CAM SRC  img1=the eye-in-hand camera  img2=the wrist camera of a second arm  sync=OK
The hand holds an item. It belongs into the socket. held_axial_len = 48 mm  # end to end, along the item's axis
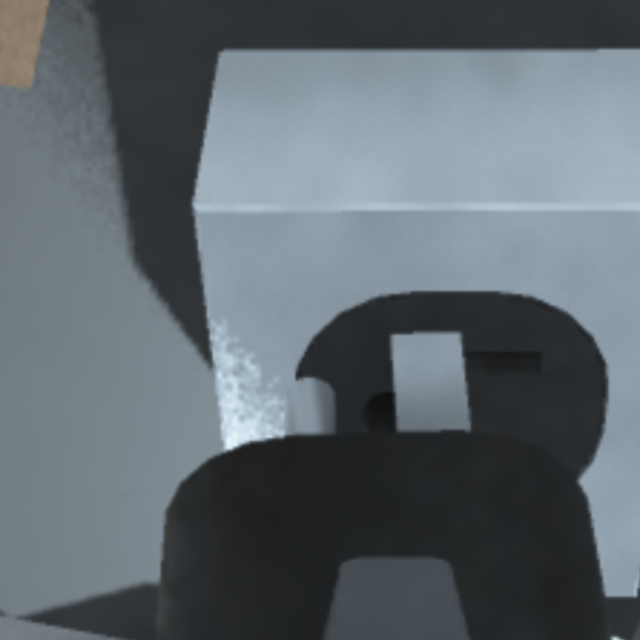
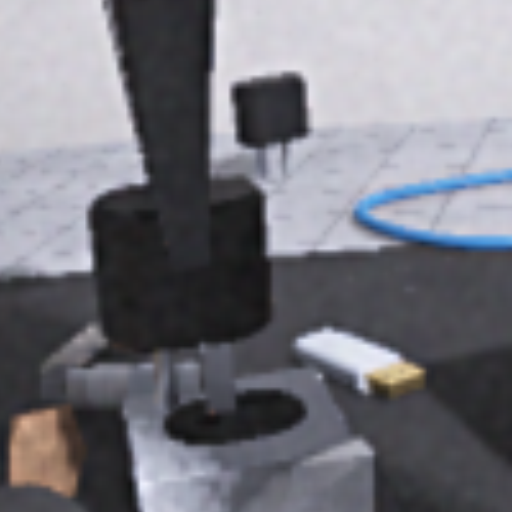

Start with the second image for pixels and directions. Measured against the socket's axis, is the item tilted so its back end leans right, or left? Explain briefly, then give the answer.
Tip at (195, 403)
20 mm back along its center line: (186, 317)
If it were straight, that would be at (182, 316)
The difference has a component of 4.4 px right
At about 4.7 px/mm, that's 4.4 / 4.7 = 0.9 mm
Its back end leans asin(0.9 / 20) = 3° that way, so its tip points left
Answer: right

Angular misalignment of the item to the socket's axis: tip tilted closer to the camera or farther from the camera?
farther

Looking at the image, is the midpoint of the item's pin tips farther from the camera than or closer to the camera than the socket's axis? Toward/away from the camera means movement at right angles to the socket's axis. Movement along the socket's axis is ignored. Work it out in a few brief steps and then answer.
The second image: tip at (195, 403), socket at (234, 416)
The first image: tip at (370, 391), socket at (450, 415)
Let g be the gap along the axis, d the offset away from the second image's camera, and s the offset to the right in the second image
s ≈ -8.1 mm
In the second image it looks 4.0 mm out along the axis: 0.93 g + 0.37 d + 0.01 s = 4.0
In the first image it looks -2.6 mm out along the axis: 0.63 g - 0.77 d + 0.1 s = -2.6
Solving: g = 2.6 mm, d = 4.5 mm
Answer: farther

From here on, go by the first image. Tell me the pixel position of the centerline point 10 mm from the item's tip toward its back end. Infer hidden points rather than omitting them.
(374, 465)

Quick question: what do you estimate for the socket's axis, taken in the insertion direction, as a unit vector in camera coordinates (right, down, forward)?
[0.00, -0.76, 0.65]

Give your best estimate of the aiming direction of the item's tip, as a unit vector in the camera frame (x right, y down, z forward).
[-0.04, -0.80, 0.60]

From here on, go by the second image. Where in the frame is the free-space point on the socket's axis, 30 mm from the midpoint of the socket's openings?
(216, 284)

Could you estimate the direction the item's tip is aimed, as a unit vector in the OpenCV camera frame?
[0.04, 0.87, 0.49]

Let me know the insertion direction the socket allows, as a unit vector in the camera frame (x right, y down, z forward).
[0.09, 0.89, 0.45]

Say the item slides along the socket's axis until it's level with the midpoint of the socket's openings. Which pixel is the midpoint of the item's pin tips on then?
(196, 414)

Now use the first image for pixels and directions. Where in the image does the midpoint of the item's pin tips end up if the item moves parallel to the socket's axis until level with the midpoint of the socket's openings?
(371, 374)

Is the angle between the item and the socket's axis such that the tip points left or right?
left

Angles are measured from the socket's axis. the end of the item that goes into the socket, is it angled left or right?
left
